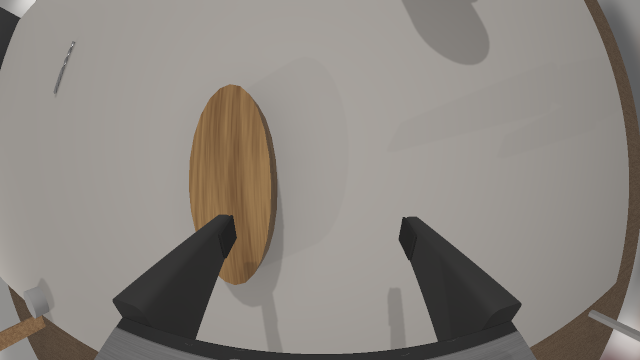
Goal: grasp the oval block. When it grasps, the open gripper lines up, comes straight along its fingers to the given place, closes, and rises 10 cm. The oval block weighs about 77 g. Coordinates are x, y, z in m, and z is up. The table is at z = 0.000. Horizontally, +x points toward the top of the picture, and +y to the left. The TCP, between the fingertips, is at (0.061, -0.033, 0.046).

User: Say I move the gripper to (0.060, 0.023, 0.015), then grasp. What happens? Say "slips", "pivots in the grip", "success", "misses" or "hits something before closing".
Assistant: success

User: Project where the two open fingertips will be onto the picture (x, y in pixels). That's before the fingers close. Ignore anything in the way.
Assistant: (177, 215) and (295, 221)

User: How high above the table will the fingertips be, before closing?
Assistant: 0.015 m
